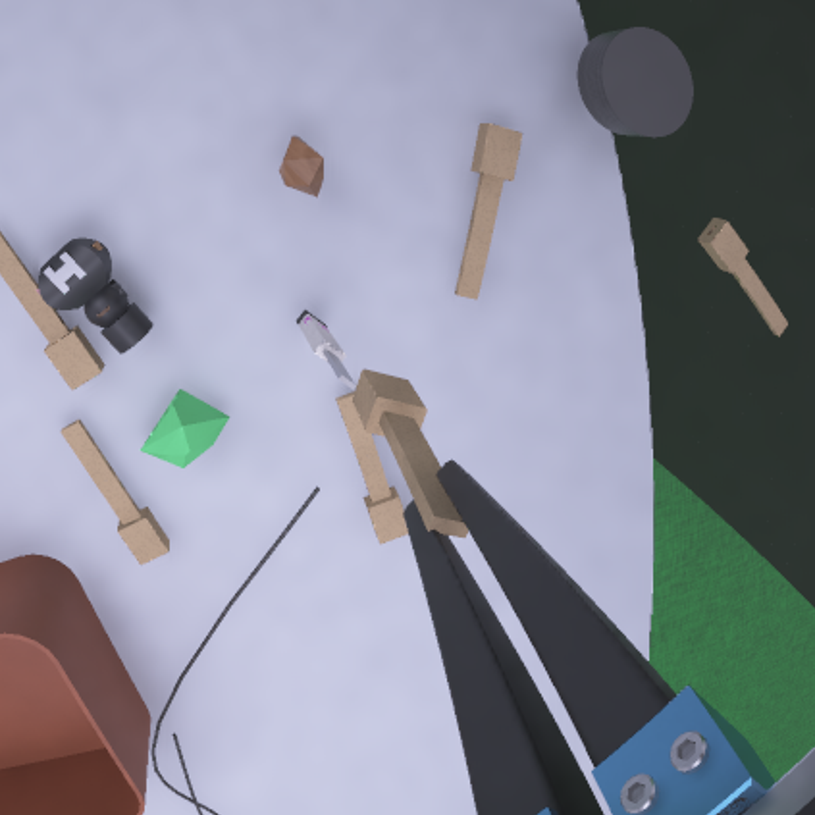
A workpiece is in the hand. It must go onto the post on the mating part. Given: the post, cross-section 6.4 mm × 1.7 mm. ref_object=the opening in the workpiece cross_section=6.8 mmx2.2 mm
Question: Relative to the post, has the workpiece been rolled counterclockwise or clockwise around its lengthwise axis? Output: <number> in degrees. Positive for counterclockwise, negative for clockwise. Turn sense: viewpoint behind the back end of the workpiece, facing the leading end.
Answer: 23
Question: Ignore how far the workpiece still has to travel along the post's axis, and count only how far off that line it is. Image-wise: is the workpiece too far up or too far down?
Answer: Too far up
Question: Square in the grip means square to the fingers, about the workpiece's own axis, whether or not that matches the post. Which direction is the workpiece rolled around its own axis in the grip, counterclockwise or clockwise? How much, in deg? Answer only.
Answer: counterclockwise, 23°
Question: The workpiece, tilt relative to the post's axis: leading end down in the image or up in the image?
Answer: up
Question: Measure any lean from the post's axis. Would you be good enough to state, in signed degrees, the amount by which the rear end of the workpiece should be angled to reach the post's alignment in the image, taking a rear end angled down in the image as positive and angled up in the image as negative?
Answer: -5°
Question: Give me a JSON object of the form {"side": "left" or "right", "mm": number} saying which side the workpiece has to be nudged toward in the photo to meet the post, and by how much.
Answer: {"side": "left", "mm": 8.6}
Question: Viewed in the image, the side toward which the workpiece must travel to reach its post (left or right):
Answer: Left
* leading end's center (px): [380, 390]
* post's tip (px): [347, 382]
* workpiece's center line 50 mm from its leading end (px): [421, 468]
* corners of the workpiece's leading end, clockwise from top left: [362, 368], [409, 379], [398, 411], [351, 401]
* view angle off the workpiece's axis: 27°
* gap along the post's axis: 10.8 mm
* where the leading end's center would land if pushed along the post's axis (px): [373, 379]
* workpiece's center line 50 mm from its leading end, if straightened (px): [425, 454]
